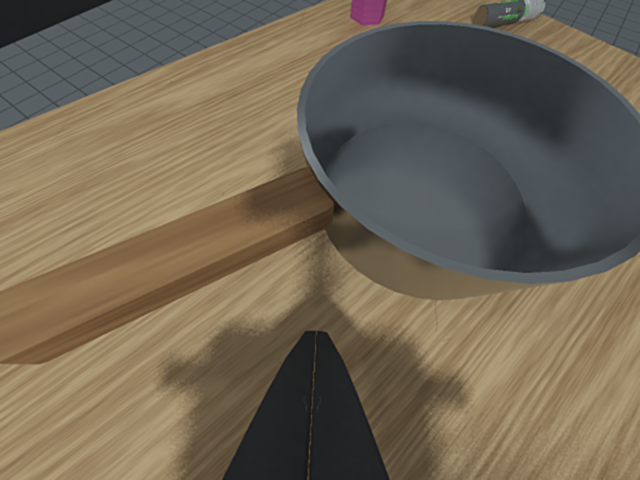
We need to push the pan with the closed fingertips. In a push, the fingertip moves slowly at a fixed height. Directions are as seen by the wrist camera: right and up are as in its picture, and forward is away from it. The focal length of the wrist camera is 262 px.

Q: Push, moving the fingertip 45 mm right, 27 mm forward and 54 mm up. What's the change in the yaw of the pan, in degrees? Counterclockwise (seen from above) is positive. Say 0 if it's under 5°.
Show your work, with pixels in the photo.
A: The push goes from [315, 336] to [405, 208].
In the photo, it goes mostly up.
The center of mass is at [425, 177]. Projected to the push's height, it's at [429, 172].
The push's line passes through the center of mass.
Pushing up, through the center of mass, slides it with almost no turn.
Answer: 0

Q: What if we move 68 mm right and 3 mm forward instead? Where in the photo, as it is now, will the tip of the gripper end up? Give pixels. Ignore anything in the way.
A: [481, 333]
